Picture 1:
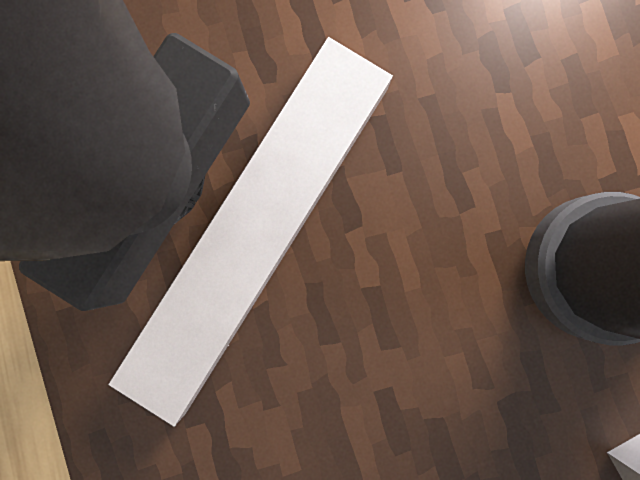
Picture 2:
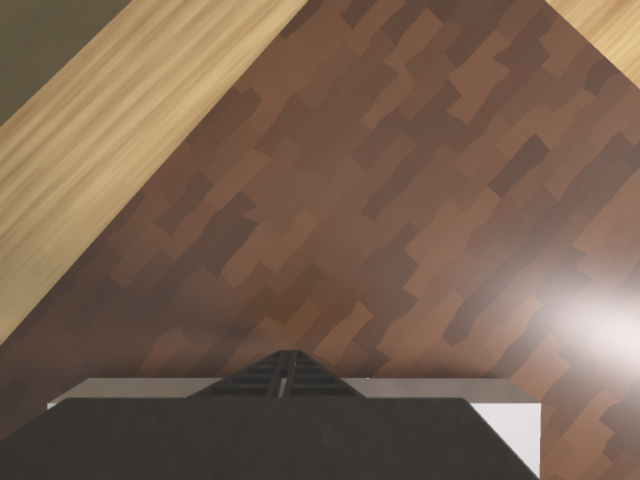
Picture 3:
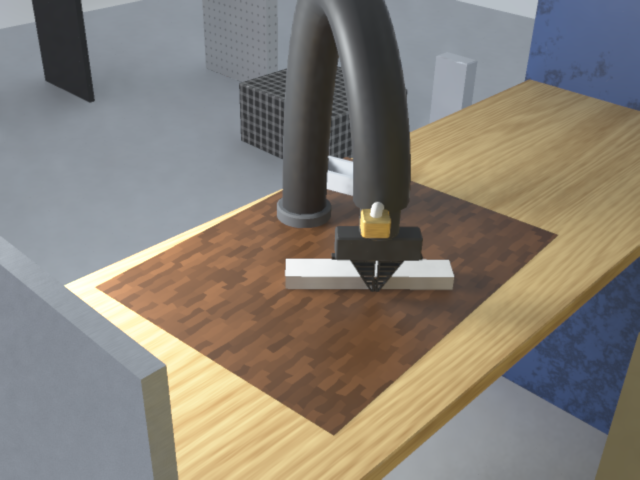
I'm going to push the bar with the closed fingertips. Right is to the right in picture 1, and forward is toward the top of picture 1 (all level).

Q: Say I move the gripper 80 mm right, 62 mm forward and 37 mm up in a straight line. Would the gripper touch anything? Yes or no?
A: No
